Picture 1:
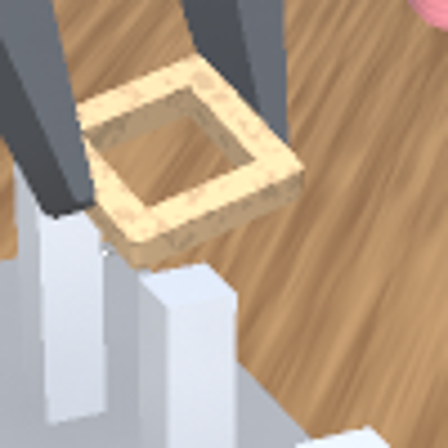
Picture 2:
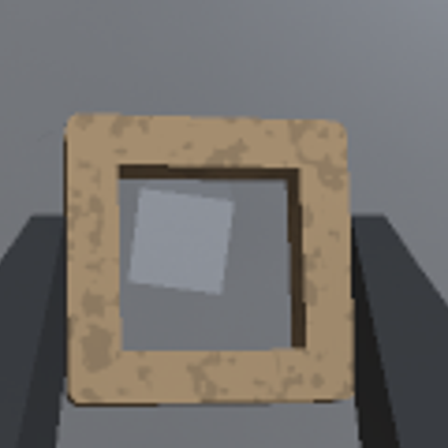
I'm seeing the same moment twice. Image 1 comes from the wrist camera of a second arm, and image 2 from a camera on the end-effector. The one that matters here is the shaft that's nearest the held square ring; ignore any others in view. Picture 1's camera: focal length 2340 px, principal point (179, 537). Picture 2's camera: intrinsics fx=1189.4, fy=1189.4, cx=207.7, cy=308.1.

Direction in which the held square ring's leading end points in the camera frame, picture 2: [-0.18, 0.14, 0.97]
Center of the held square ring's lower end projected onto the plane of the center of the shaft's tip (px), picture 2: (203, 248)
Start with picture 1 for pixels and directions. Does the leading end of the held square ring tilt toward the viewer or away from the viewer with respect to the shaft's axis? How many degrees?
Away, 20°
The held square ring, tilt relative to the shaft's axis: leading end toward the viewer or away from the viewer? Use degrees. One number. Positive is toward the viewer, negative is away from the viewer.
-20
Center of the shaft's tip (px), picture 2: (181, 241)
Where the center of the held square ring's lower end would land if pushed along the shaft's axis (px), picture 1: (169, 287)
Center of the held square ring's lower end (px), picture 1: (168, 175)
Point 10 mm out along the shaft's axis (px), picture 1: (186, 222)
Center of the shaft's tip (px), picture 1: (186, 285)
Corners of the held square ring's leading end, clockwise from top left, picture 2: (62, 130), (330, 136), (341, 403), (65, 407)
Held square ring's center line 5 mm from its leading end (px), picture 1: (168, 149)
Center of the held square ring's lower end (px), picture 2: (202, 267)
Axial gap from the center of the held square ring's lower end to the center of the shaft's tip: 17.7 mm
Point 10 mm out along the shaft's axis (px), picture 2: (178, 251)
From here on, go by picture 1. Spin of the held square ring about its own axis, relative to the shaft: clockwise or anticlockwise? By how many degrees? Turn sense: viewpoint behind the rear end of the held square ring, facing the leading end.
Anticlockwise, 8°
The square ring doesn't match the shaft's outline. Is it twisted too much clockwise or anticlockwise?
anticlockwise
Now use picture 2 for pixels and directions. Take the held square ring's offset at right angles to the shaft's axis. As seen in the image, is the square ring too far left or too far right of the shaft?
Too far right
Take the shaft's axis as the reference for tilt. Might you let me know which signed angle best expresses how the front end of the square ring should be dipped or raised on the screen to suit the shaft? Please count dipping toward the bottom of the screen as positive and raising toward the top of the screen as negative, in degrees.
-17°
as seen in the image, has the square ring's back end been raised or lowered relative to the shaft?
it's been raised.
